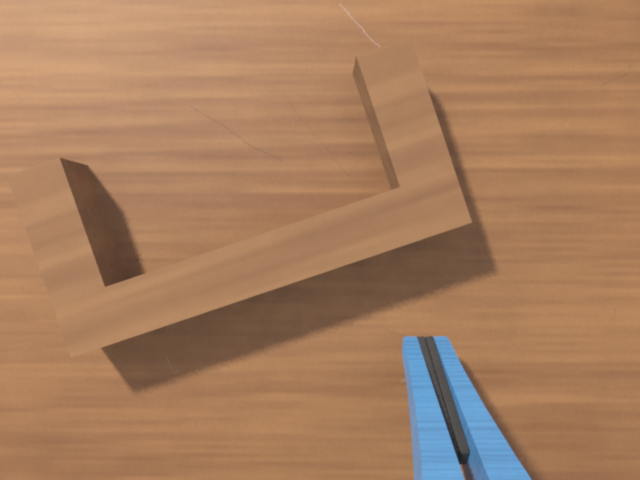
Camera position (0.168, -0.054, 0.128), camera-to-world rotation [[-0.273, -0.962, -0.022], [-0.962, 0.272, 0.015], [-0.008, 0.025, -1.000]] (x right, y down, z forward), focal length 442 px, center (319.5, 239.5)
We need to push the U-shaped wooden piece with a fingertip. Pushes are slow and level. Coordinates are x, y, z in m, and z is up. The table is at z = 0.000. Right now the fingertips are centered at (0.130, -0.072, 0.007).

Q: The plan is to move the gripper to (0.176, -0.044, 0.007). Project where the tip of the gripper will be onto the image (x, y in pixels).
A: (282, 209)

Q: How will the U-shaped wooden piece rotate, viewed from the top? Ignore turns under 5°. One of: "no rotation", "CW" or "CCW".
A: CCW
